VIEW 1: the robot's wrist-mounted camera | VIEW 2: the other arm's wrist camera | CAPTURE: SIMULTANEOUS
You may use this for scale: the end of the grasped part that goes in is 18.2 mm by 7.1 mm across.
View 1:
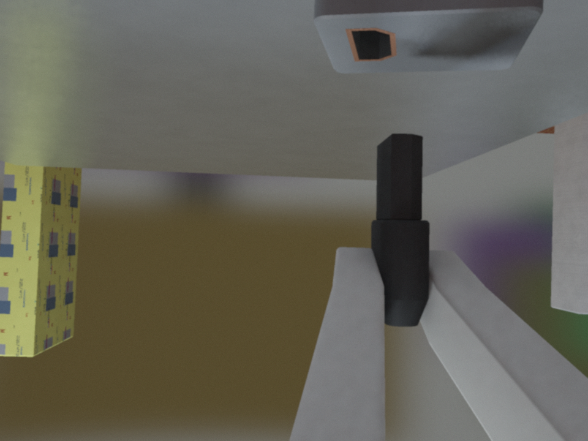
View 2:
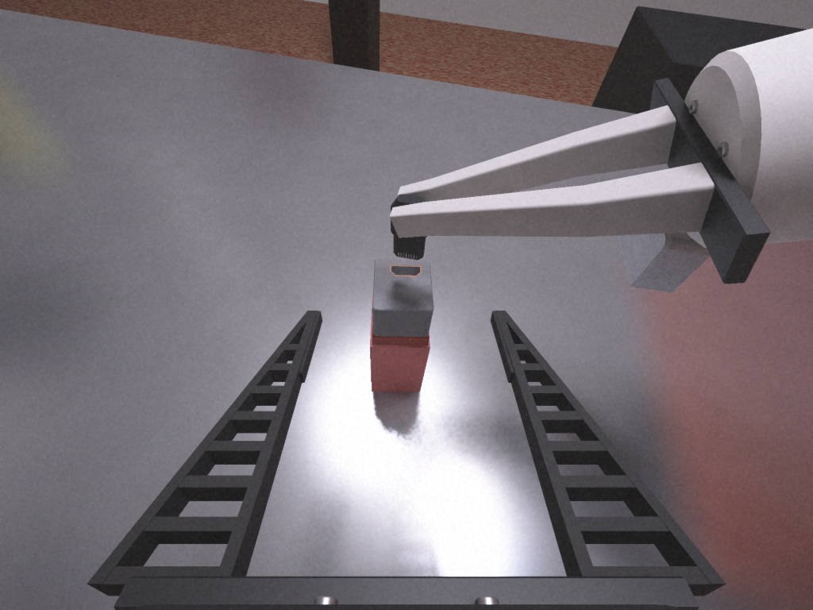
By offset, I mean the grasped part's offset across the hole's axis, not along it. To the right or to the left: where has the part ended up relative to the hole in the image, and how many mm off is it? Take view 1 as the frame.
To the right, 6.6 mm

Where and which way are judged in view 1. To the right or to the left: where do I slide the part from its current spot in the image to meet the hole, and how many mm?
To the left, 6.6 mm

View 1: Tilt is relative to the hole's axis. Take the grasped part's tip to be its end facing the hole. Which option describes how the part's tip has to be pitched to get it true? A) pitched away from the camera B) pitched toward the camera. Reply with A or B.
A
